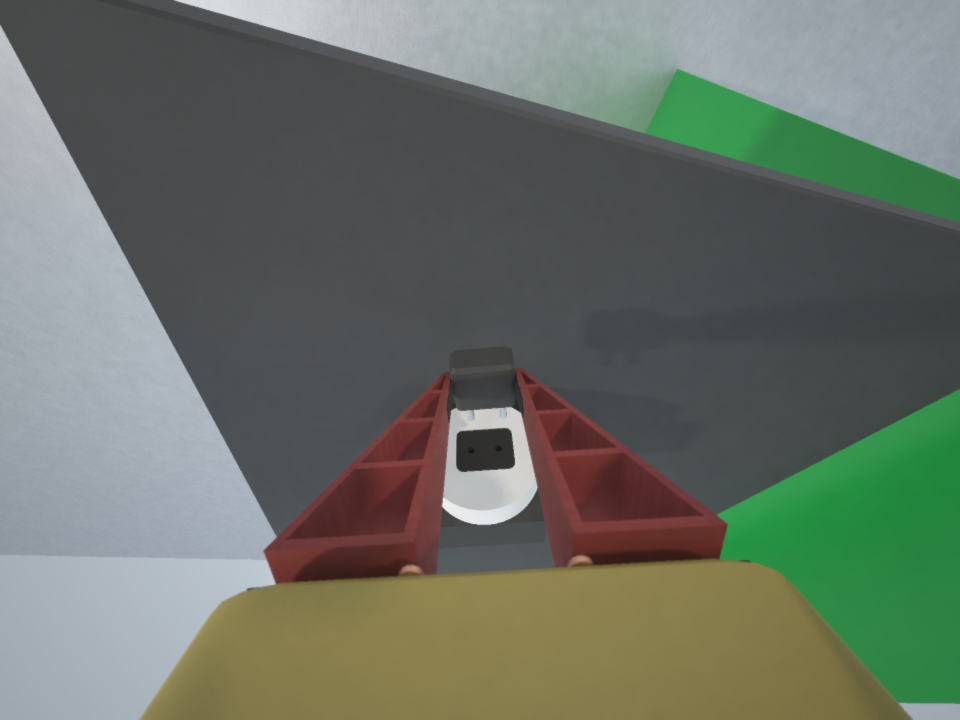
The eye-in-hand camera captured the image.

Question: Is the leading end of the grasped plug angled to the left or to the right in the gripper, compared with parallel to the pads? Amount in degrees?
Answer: right, 2 deg
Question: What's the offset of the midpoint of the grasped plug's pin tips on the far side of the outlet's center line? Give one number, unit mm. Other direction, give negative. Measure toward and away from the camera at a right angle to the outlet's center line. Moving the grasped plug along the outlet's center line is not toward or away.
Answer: -4.2
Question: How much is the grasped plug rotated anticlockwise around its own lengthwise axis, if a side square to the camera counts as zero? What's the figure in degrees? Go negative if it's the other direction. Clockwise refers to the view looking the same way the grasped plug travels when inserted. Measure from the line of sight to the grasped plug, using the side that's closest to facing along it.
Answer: -2
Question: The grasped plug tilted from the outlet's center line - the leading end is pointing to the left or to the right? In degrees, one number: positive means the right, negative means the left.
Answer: 1
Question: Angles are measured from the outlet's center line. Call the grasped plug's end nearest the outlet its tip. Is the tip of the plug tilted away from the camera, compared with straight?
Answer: No
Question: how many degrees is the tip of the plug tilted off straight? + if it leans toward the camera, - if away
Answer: +4°
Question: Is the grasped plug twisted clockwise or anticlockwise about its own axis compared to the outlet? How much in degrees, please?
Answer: 0 deg
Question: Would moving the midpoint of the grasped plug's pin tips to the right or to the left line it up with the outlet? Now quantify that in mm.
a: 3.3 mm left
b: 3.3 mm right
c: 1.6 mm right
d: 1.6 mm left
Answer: a
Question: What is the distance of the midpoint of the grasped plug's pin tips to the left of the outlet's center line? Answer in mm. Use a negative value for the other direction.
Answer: -3.3
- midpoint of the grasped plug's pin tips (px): (487, 417)
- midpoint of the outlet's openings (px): (484, 448)
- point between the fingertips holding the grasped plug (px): (483, 377)
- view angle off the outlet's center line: 29 deg
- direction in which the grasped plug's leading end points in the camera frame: [0.08, 0.73, 0.68]
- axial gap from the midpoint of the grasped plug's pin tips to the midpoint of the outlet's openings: 44.1 mm
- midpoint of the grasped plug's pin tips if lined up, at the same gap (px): (481, 412)
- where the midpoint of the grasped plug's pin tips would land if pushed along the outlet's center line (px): (490, 453)
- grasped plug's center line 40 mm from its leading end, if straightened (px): (483, 373)
